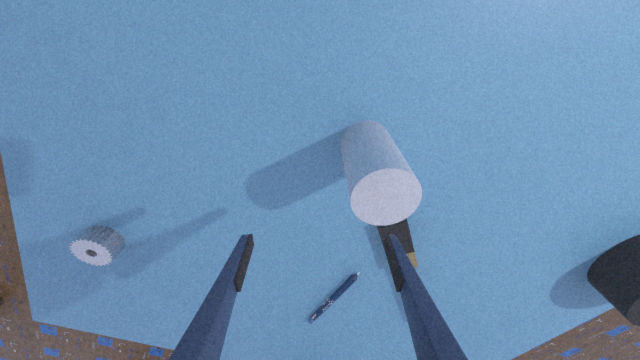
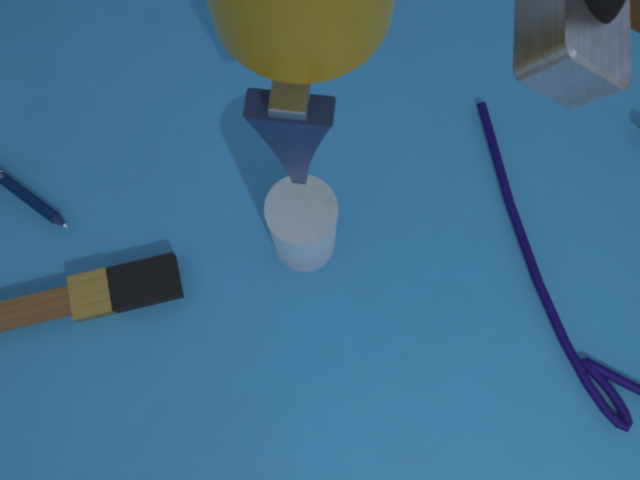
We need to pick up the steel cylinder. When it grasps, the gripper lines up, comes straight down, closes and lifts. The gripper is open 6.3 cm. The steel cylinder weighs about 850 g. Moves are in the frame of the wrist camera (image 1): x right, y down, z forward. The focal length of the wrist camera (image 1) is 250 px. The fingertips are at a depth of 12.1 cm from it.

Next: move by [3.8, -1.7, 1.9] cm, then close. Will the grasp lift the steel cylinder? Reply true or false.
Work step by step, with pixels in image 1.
Open fingertips: [331, 201] and [443, 201]
Their height above the table: 8.6 cm
Way in: clear.
Between the pads: nothing. They close 0.7 cm short of it.
Answer: false
